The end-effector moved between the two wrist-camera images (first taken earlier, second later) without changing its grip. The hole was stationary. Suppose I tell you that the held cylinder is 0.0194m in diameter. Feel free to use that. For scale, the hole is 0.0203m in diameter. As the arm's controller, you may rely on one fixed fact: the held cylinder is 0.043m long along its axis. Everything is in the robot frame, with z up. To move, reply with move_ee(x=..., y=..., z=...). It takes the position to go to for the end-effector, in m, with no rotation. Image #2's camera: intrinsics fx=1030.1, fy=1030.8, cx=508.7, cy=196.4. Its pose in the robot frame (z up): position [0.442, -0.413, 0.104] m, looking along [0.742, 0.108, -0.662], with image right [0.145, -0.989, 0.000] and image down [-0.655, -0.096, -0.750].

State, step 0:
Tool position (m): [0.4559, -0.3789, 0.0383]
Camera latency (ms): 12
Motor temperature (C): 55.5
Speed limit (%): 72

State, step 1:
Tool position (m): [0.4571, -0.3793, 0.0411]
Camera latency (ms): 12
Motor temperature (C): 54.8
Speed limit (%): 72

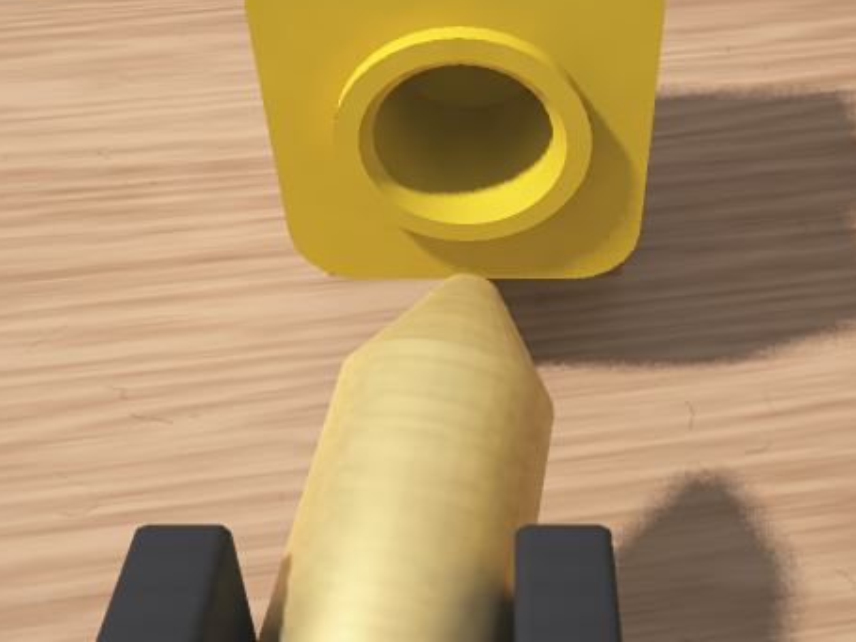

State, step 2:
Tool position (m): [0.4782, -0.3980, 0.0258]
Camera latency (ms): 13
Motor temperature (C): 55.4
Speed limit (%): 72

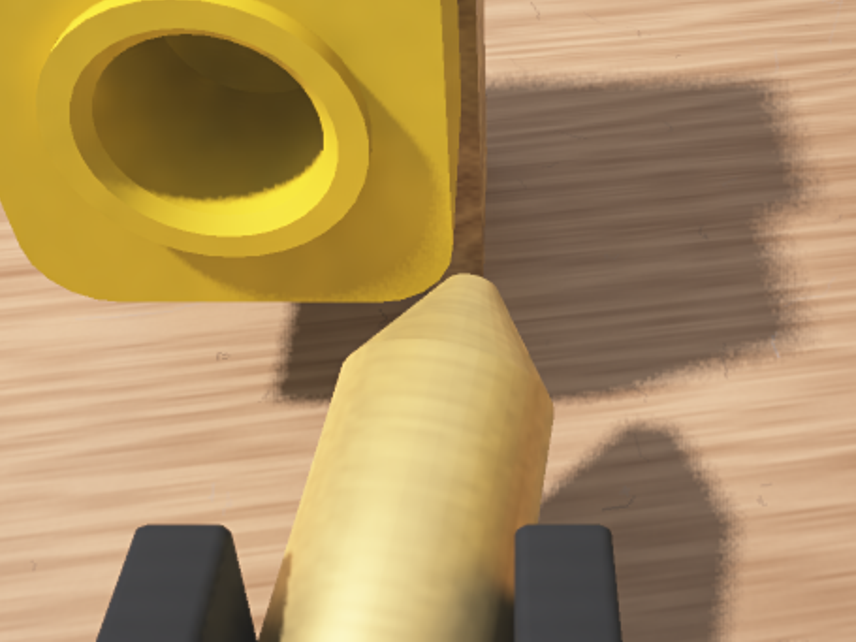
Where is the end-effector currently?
[0.4782, -0.3980, 0.0258]
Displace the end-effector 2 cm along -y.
move_ee(x=0.4782, y=-0.4180, z=0.0258)
